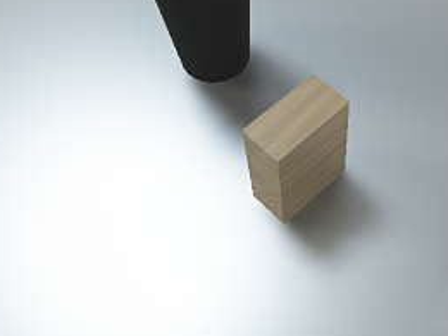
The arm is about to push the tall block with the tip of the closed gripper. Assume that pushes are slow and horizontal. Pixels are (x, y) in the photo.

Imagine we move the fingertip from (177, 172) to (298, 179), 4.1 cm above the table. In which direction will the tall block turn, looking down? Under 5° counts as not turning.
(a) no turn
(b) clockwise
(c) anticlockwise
c
